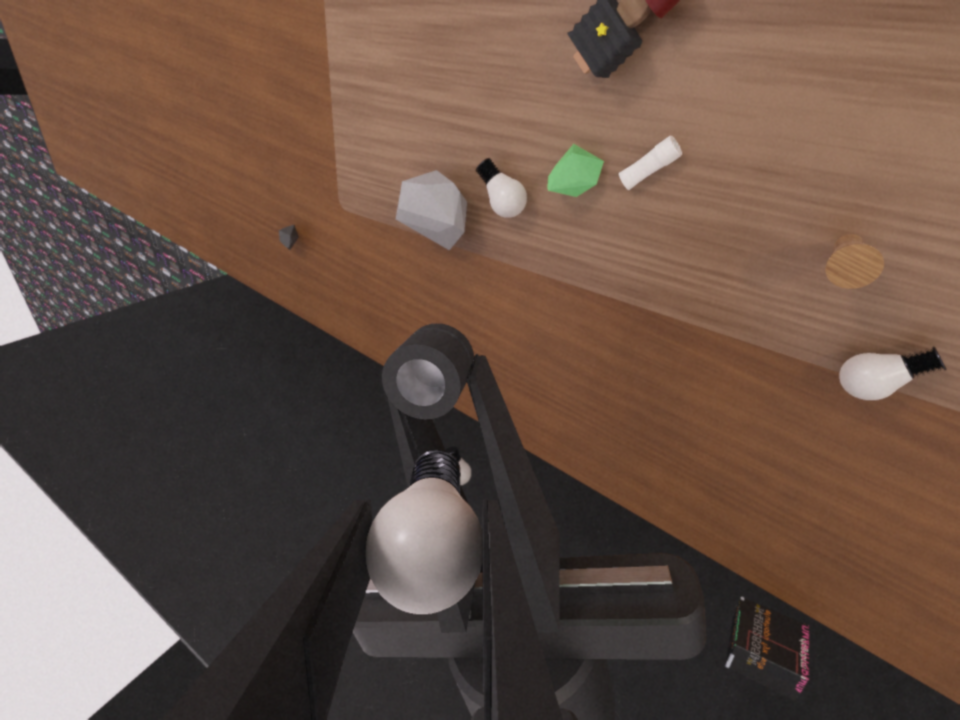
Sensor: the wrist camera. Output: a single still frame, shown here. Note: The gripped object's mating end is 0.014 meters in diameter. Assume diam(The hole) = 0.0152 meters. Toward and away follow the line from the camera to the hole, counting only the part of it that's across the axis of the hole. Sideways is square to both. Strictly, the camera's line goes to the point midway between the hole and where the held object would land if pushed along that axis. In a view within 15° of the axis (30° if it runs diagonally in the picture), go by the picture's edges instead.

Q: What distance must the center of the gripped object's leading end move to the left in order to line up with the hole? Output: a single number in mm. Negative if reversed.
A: 17.0
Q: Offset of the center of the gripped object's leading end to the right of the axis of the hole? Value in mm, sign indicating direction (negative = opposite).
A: 17.0
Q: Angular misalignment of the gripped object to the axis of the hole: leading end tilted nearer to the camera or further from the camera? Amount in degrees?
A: 5° further
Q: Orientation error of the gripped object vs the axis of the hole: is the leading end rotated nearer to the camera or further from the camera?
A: Further
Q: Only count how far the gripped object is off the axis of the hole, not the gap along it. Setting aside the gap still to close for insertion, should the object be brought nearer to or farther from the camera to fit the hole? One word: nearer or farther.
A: nearer
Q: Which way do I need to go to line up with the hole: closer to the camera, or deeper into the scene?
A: Closer to the camera.
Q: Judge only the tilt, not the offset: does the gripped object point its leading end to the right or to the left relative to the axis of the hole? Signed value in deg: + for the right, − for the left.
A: -9
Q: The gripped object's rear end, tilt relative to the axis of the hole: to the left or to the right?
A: Right
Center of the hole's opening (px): (420, 383)
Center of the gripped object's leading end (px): (437, 469)
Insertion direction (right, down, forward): [0.18, -0.35, 0.92]
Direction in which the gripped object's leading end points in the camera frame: [0.00, -0.35, 0.94]
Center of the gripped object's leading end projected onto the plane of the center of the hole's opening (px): (448, 446)
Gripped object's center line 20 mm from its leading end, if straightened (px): (415, 515)
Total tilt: 10°
